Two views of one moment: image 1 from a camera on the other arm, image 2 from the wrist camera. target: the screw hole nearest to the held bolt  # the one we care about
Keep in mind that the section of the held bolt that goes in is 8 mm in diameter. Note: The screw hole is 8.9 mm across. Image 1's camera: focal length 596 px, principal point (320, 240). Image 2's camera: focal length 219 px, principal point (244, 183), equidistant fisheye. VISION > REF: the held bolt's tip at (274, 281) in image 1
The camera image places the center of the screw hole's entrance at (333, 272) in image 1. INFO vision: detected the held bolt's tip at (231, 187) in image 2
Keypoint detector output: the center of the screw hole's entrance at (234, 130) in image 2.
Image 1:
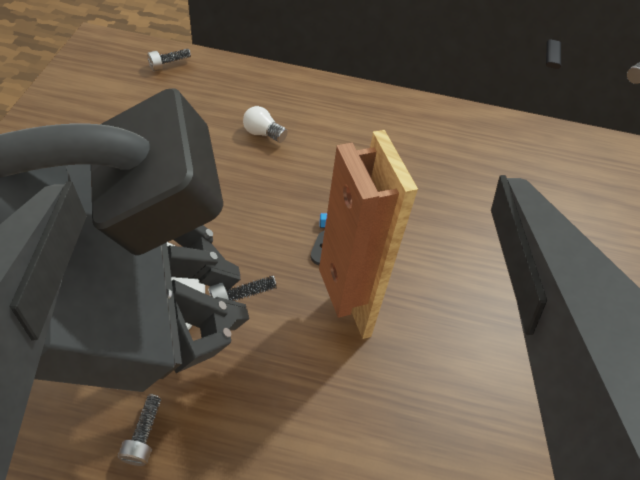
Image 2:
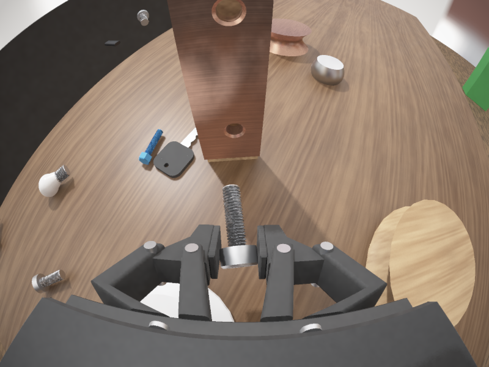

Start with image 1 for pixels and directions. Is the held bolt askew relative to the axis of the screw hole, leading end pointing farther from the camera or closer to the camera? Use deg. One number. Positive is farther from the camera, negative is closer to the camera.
-2
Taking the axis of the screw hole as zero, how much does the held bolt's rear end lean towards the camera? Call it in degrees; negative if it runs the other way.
-2
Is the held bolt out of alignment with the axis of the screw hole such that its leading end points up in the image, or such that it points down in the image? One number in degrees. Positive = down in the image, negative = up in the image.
-4
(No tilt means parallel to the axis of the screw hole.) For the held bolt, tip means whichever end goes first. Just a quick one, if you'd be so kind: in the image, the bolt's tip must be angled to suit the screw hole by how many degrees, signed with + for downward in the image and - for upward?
+4°
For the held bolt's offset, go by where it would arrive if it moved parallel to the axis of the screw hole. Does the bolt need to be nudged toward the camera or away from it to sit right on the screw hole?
Toward it
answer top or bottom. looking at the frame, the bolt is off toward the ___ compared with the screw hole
top
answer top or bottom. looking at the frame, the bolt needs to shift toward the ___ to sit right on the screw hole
bottom
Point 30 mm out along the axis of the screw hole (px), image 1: (280, 285)
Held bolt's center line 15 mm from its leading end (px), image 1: (247, 290)
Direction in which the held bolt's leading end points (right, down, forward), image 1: [0.93, -0.28, 0.23]
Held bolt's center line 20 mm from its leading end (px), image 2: (235, 232)
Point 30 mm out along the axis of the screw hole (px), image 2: (238, 182)
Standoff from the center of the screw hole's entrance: 32.1 mm
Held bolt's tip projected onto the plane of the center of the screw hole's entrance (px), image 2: (228, 132)
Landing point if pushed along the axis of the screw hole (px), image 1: (331, 268)
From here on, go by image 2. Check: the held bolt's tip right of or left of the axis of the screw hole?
Left
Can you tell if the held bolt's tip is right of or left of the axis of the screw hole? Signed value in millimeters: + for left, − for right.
3.3
